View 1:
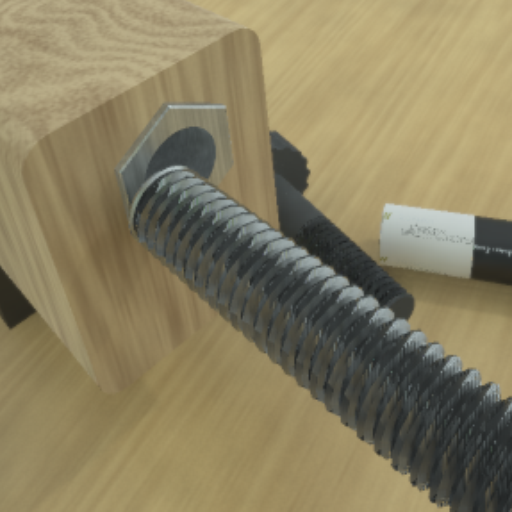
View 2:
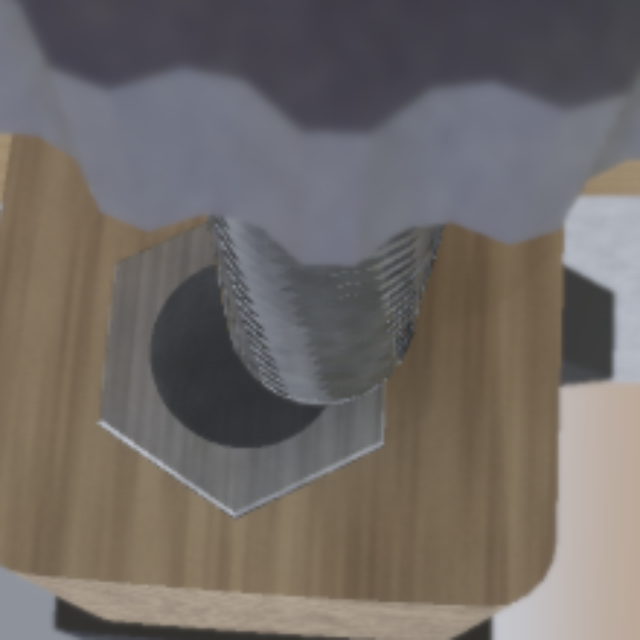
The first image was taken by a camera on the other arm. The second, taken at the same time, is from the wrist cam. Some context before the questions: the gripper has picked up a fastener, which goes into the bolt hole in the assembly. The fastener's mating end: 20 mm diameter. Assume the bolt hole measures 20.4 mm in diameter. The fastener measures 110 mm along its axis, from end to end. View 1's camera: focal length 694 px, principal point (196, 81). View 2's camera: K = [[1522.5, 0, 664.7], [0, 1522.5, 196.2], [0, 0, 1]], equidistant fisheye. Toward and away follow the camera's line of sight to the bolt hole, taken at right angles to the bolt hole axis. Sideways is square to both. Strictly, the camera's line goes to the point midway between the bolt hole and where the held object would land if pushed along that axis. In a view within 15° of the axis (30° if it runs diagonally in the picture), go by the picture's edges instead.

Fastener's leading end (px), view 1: (162, 203)
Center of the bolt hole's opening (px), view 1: (181, 168)
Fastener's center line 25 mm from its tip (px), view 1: (239, 264)
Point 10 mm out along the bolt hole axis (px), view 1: (210, 188)
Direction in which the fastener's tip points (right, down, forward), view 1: [-0.64, -0.36, 0.69]
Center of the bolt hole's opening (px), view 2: (246, 352)
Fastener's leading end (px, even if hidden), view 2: (321, 316)
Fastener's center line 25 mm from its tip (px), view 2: (324, 242)
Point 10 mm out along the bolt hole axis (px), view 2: (242, 328)
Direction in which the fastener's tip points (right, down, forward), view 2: [-0.22, 0.33, 0.92]
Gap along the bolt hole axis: 2 mm
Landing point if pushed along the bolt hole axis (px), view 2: (321, 320)
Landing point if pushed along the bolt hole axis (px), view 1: (157, 199)
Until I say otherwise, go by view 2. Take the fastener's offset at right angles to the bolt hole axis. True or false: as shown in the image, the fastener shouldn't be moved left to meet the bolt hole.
False
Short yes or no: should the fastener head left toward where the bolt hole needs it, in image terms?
Yes
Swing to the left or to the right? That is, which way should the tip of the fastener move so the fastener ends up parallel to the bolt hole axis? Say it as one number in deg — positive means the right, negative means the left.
-0.1
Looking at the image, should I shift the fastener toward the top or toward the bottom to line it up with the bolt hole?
Shift it toward the bottom of the image.
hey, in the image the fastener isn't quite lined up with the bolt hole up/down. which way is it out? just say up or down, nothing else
up
